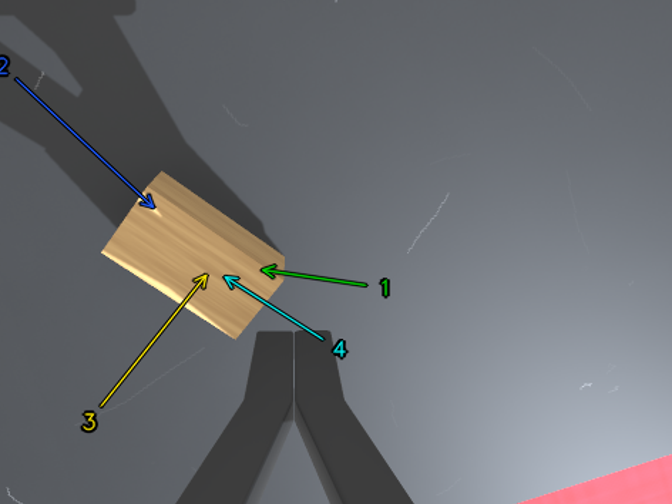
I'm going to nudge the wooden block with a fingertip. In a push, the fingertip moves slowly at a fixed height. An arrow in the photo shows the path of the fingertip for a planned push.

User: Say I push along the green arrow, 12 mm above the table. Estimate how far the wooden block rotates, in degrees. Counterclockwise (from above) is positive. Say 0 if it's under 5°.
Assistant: 0
